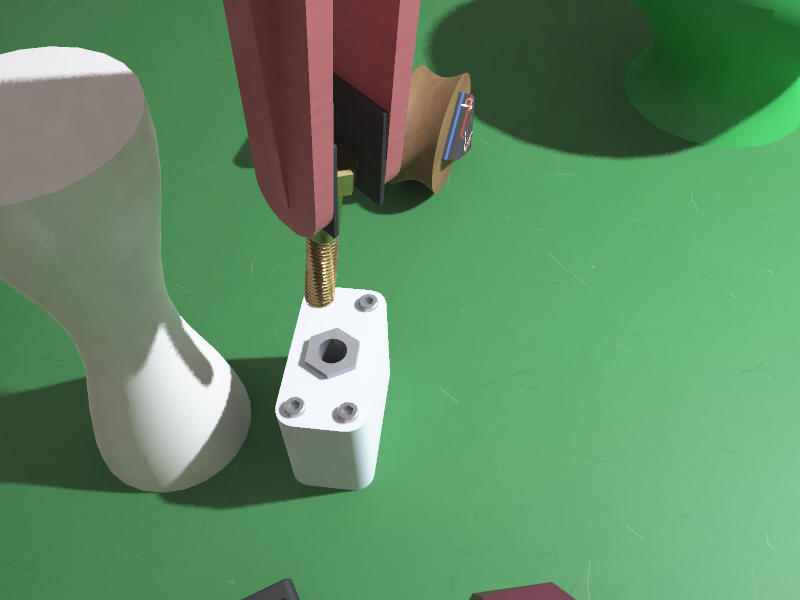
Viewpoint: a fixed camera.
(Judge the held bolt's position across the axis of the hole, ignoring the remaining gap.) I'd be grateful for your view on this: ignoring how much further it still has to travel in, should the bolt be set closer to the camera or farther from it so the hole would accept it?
closer

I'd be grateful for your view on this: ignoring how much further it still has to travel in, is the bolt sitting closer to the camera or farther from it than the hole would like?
farther

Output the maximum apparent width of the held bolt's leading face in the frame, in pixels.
29 px

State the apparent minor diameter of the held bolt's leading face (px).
22 px

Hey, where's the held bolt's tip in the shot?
(319, 297)

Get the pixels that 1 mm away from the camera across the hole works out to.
2.9

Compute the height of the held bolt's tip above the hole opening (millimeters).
23.1 mm

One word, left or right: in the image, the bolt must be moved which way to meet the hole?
right

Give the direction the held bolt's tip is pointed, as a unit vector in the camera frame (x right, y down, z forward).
[-0.12, 0.66, 0.75]

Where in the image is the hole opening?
(332, 350)

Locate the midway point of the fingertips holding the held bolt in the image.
(330, 197)

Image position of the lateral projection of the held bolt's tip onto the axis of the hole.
(324, 301)

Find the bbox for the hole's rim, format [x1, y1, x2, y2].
[317, 338, 347, 363]

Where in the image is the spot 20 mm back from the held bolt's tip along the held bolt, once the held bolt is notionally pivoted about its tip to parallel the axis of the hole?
(310, 246)

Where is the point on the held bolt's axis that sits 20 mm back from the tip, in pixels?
(322, 243)

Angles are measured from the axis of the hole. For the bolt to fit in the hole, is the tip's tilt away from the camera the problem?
No

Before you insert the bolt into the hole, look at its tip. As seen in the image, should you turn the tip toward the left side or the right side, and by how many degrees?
The right side, 8.5 degrees

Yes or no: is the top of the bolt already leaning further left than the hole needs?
no
